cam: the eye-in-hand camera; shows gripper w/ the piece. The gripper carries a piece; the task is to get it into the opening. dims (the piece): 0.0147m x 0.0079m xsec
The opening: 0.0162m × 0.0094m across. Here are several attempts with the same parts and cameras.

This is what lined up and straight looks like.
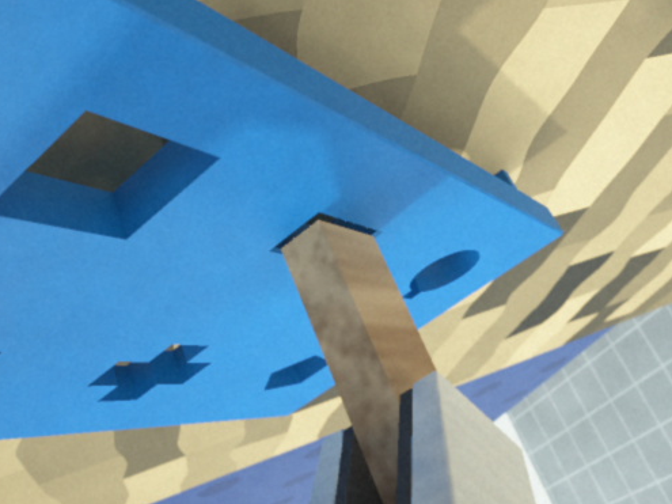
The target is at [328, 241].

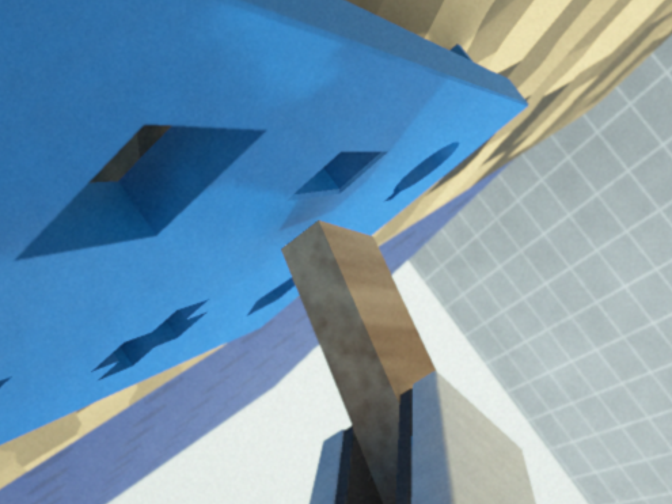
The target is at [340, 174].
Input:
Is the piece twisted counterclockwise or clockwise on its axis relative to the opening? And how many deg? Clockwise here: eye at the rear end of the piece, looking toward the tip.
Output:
0°
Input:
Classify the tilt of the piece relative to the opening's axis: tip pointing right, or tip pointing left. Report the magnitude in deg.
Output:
10° right
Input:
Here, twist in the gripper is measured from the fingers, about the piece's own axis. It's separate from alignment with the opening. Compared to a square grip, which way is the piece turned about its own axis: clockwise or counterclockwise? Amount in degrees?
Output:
0°
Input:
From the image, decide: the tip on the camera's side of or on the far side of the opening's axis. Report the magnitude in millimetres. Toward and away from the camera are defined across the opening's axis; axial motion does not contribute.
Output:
11.7 mm to the far side
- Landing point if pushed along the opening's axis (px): [311, 217]

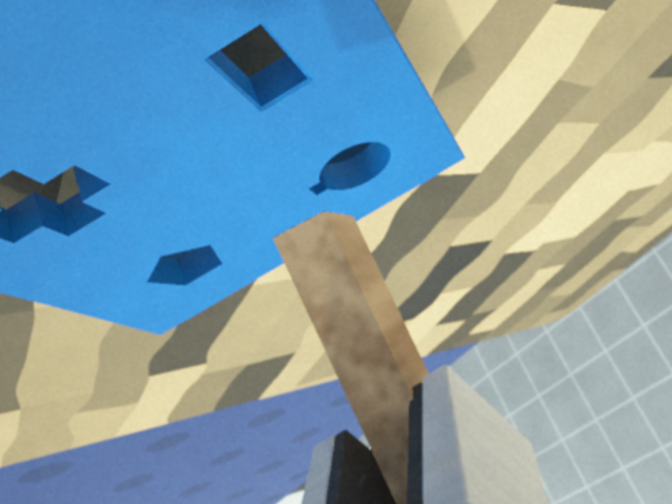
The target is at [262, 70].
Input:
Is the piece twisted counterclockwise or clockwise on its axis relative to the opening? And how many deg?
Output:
1° counterclockwise
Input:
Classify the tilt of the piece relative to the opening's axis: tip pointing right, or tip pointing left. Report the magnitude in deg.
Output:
2° left
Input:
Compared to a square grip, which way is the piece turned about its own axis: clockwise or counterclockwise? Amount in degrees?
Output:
12° clockwise
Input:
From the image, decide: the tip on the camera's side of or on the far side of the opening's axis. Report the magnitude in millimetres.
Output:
0.4 mm to the far side
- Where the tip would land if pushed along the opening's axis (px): [250, 77]

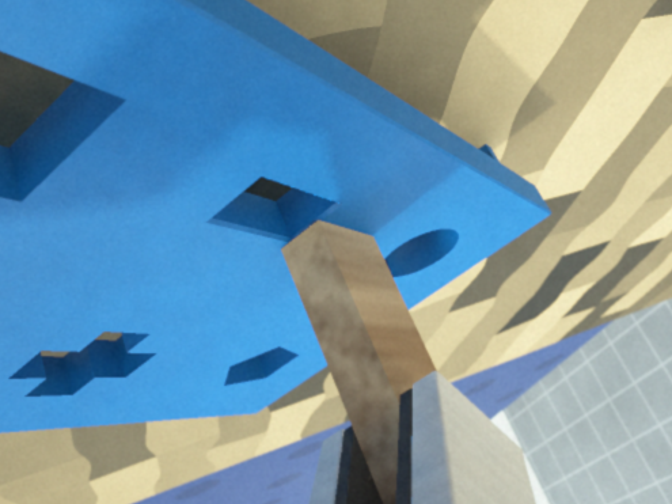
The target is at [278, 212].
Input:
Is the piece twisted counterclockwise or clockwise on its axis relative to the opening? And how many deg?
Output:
0°
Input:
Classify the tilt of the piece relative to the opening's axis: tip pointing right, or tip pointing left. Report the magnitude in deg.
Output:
0°
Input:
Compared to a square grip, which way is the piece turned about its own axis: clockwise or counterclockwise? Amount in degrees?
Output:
0°
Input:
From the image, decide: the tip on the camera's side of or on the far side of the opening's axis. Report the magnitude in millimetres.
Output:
14.3 mm to the far side
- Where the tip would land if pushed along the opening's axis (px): [328, 241]

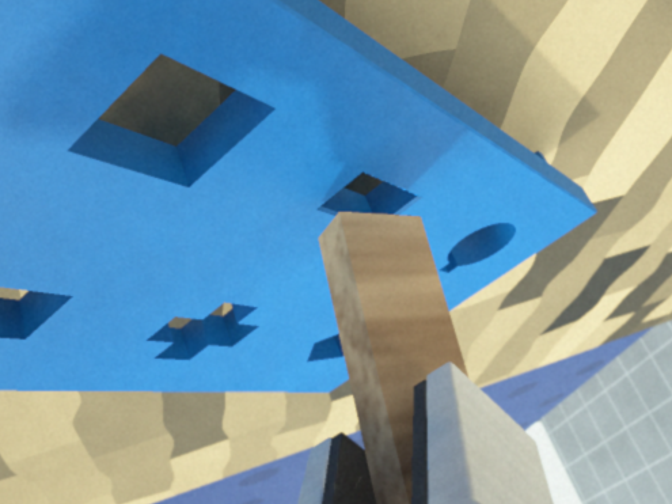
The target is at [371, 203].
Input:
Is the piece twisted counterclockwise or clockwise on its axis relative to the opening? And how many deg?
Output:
24° counterclockwise
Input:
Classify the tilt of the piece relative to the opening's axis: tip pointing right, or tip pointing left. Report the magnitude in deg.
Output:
8° right
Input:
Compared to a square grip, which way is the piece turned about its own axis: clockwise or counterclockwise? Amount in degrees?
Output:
26° counterclockwise
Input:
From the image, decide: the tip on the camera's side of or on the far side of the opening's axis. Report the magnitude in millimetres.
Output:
3.7 mm to the camera's side
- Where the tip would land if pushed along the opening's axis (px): [357, 197]

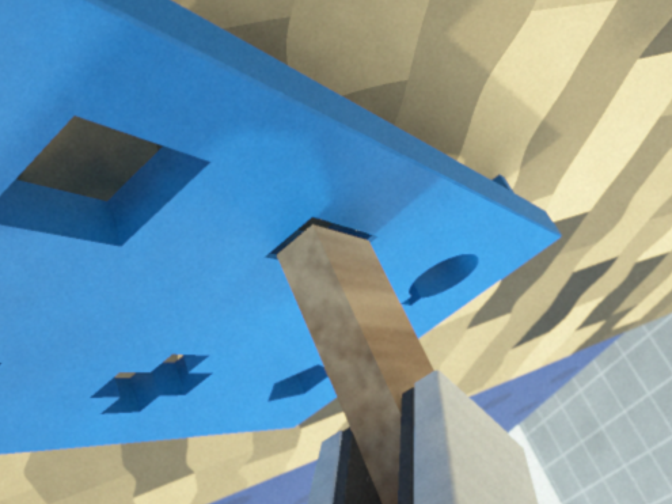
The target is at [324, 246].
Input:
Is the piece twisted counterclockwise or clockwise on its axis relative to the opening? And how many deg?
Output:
0°
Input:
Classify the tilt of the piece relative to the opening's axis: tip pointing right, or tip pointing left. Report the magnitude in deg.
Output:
0°
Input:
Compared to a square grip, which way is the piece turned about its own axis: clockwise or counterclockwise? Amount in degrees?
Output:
1° counterclockwise
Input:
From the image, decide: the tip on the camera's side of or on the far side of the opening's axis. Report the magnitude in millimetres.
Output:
0.0 mm
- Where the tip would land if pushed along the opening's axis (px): [324, 246]

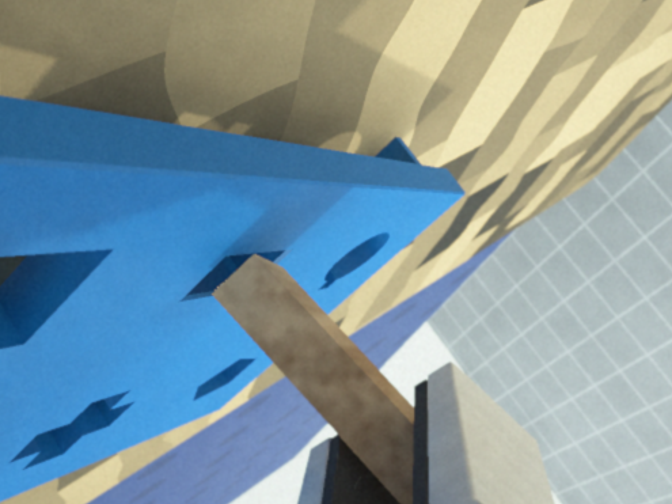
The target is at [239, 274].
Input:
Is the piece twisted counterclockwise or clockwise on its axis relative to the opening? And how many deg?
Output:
21° clockwise
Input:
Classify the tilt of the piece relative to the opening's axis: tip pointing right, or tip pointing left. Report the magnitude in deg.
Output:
8° left
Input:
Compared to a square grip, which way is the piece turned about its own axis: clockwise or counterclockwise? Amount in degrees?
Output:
22° clockwise
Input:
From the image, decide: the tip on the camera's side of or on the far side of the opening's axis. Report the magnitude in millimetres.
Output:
2.7 mm to the camera's side
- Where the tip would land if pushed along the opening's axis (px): [240, 266]

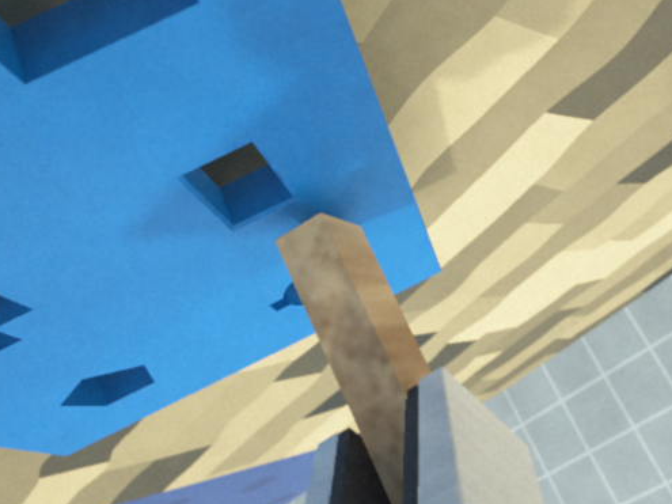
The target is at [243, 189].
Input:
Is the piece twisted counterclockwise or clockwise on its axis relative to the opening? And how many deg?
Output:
14° counterclockwise
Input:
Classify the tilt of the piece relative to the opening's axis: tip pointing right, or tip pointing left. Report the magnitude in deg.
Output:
2° left
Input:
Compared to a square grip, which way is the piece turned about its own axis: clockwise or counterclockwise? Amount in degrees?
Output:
9° clockwise
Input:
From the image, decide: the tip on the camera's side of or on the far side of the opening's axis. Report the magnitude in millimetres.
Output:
14.3 mm to the far side
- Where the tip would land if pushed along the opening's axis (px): [313, 217]
